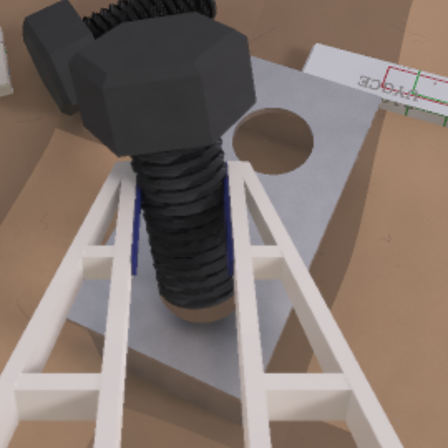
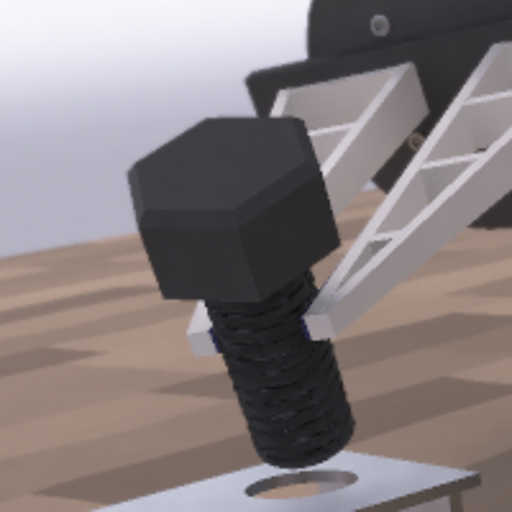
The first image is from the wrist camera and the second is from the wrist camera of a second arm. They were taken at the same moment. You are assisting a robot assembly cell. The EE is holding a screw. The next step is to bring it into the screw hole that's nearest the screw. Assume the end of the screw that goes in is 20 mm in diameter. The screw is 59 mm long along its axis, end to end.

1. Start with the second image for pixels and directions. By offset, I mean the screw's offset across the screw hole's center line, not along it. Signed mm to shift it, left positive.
1.8 mm
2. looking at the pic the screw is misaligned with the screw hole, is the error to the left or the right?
to the right
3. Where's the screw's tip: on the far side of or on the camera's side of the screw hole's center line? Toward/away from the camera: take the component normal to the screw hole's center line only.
Far side
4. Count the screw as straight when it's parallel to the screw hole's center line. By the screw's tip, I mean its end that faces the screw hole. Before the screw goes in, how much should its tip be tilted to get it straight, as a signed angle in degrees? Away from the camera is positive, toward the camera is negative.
-27°
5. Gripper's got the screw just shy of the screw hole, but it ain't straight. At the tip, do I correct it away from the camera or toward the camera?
Toward
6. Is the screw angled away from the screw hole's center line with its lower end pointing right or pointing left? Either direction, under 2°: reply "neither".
Right
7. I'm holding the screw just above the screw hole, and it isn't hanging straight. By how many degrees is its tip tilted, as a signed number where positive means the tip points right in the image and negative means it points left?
8°
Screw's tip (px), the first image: (201, 282)
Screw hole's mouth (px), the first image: (202, 279)
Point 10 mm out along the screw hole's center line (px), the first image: (199, 260)
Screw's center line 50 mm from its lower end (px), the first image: (163, 83)
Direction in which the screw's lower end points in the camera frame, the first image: [0.17, 0.89, 0.42]
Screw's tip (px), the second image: (305, 436)
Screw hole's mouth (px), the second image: (301, 484)
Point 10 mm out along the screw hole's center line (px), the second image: (294, 431)
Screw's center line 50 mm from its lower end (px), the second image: (233, 210)
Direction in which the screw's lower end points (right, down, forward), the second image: [0.21, 0.68, 0.70]
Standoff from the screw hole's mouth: 7.9 mm
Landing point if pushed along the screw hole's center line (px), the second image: (310, 478)
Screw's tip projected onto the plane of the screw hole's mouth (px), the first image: (204, 296)
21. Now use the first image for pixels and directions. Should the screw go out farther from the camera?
Yes
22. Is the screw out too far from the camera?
No
